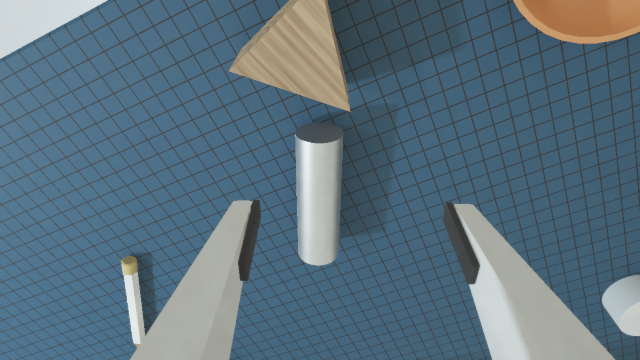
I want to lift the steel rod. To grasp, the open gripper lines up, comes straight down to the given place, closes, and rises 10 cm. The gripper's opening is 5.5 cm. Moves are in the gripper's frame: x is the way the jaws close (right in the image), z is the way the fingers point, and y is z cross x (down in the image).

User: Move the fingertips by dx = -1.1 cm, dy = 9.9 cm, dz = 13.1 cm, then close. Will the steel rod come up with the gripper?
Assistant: Yes.
